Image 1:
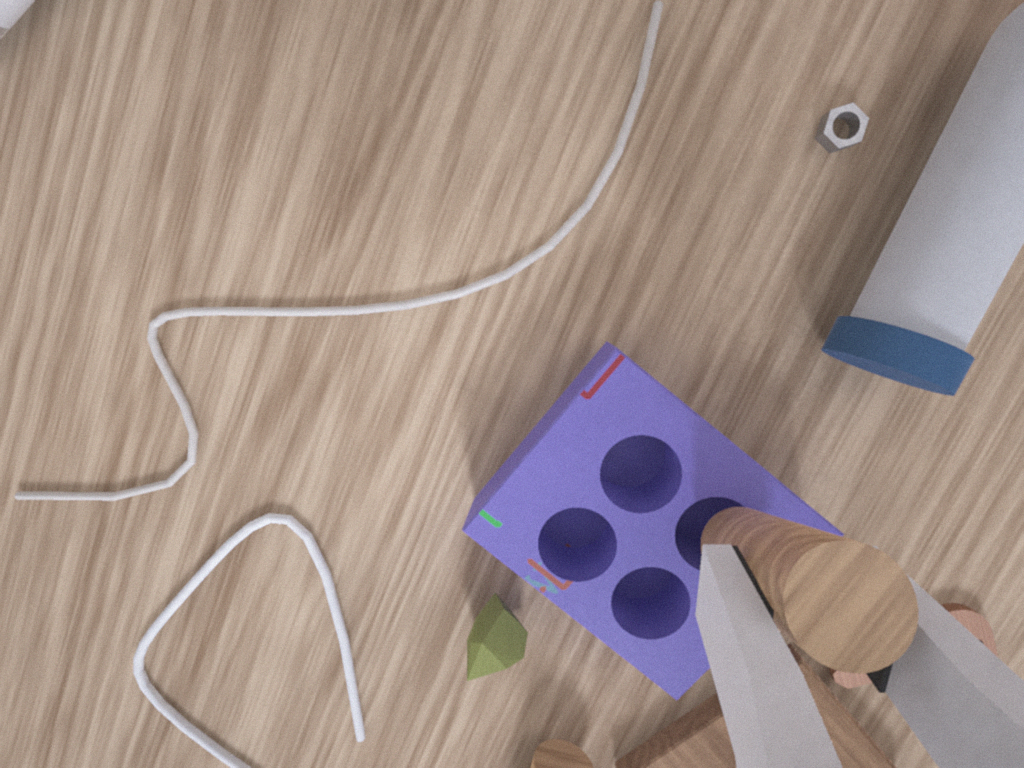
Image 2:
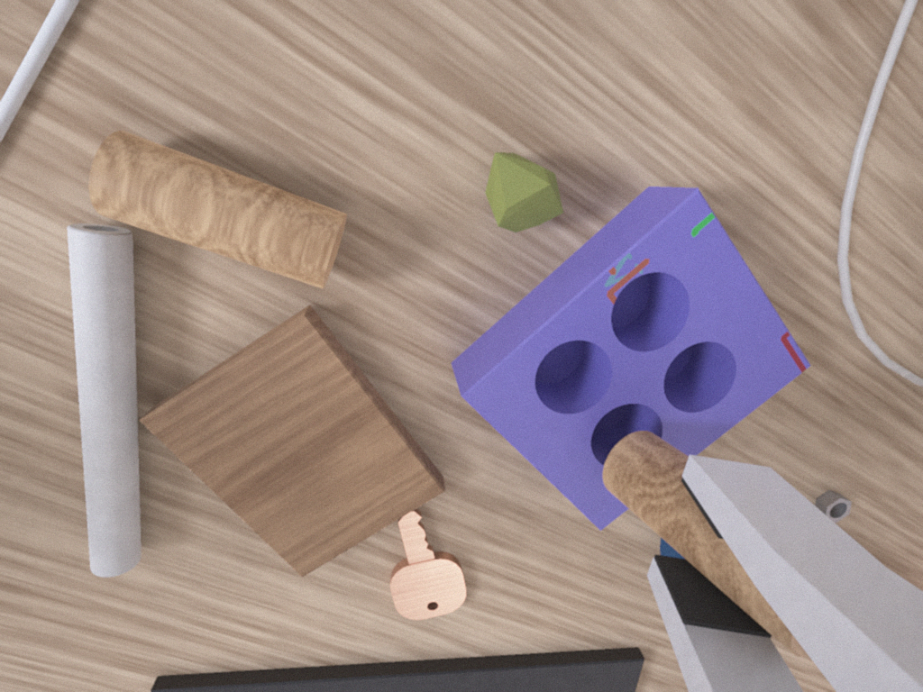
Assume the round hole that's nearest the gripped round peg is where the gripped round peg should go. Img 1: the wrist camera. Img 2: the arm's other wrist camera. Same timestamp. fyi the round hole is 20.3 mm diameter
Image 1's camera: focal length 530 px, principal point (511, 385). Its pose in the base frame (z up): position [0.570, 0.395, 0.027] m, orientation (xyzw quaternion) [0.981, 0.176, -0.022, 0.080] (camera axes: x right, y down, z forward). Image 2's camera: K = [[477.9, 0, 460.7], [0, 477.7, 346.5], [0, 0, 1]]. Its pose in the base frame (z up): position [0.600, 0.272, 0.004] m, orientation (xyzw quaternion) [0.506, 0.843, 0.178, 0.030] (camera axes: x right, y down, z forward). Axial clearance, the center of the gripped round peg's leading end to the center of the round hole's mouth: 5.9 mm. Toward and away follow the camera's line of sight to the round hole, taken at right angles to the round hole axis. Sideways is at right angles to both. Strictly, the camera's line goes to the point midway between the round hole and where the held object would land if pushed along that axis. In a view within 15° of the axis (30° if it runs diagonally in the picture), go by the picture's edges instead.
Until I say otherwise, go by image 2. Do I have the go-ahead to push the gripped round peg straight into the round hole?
Not yet. Tilt the gripped round peg's back end 11.2 degrees to the left and 11.0 degrees toward the viewer, pivoting on its tip. Move the gripped round peg 3 mm to the right and 3 mm toward the viewer. Then push it straight in.
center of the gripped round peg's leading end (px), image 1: (741, 547)
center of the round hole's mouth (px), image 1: (715, 535)
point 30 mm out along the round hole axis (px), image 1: (763, 601)
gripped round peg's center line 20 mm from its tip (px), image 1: (774, 564)
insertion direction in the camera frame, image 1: [0.07, -0.15, 0.99]
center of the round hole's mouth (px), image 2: (627, 437)
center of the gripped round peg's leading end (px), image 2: (632, 463)
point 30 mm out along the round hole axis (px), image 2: (691, 509)
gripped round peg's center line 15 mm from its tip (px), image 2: (677, 497)
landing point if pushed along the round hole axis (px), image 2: (622, 451)
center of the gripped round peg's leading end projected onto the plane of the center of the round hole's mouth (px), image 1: (733, 536)
